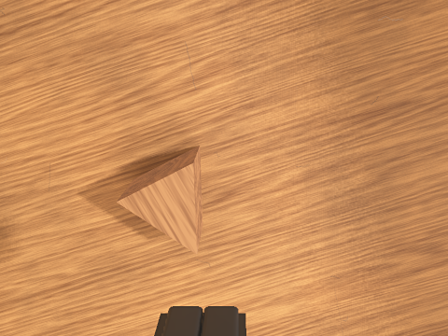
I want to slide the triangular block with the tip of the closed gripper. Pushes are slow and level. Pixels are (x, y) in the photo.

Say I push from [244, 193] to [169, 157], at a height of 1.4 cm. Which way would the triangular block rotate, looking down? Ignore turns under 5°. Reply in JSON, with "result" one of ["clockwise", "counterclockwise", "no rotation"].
{"result": "counterclockwise"}
